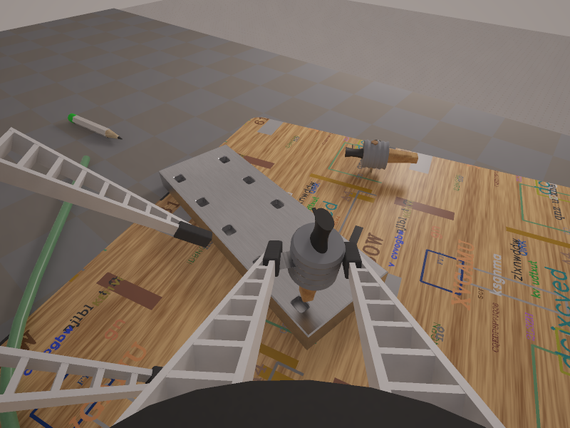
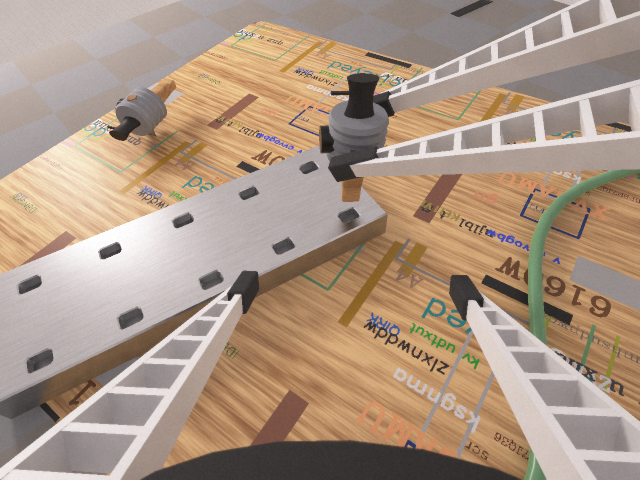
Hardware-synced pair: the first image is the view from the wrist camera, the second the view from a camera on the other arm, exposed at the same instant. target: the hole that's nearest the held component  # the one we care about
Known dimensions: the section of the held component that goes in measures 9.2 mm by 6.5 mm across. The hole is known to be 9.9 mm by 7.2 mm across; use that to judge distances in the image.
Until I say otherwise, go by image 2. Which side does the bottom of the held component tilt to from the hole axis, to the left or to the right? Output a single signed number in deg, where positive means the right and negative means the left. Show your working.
Bottom at (349, 197)
50 mm back along its center line: (359, 107)
If it were straight, that would be at (351, 112)
The difference has a component of 8.2 px to the right
At about 2.44 px/mm, that's 8.2 / 2.44 = 3.4 mm
Its top leans asin(3.4 / 50) = 4° that way, so its bottom points to the left
=> -4

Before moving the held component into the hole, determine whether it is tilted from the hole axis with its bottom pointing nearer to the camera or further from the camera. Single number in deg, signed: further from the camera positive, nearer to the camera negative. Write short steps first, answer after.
If it were straight, the held component would be seen about 44° from end-on
It's seen about 48° from end-on
Its top leans 48 - 44 = 4° further from the camera, so its bottom points nearer to the camera
=> -4

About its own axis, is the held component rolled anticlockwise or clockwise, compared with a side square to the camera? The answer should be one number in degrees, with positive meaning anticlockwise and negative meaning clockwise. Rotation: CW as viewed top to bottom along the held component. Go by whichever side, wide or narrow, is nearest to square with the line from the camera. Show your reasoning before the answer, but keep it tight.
Across its bottom, its midline runs from (341, 198) to (358, 197)
Square to the camera, that would run from (341, 196) to (358, 198)
So it's rolled about 12° anticlockwise
=> 12

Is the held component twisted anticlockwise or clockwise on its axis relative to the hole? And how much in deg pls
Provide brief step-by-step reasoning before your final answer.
Across its bottom, its midline runs from (341, 198) to (358, 197)
Matched to the hole, that would run from (342, 200) to (357, 194)
So it's rolled about 25° clockwise
=> clockwise, 25°

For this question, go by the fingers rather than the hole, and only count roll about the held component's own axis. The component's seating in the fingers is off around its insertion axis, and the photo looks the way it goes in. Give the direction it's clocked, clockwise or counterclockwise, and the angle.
counterclockwise, 18°

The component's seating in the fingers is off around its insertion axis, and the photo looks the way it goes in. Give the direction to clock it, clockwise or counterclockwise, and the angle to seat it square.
clockwise, 18°

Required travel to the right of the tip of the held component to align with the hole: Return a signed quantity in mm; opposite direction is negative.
-0.4
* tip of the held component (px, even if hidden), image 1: (306, 294)
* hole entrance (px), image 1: (300, 303)
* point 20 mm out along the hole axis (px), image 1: (301, 283)
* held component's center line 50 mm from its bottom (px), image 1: (319, 238)
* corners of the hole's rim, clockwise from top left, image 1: (289, 301), (299, 294), (310, 306), (300, 313)
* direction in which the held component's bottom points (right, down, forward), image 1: [-0.08, 0.68, 0.73]
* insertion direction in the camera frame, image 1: [0.00, 0.72, 0.69]
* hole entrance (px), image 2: (348, 214)
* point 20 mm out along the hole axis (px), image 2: (349, 187)
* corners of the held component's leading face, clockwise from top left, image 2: (340, 193), (357, 193), (359, 201), (342, 202)
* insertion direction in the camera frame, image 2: [0.05, 0.61, 0.79]
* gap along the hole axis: 9.7 mm
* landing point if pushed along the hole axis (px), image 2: (349, 210)
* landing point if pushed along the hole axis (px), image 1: (305, 303)

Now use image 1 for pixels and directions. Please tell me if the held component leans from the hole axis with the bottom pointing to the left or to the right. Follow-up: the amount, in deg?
left, 5°

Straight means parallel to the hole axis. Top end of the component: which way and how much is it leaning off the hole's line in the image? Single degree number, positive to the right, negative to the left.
5°

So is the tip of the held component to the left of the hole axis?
no

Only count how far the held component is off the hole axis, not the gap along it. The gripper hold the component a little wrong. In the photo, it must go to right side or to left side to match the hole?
Left side
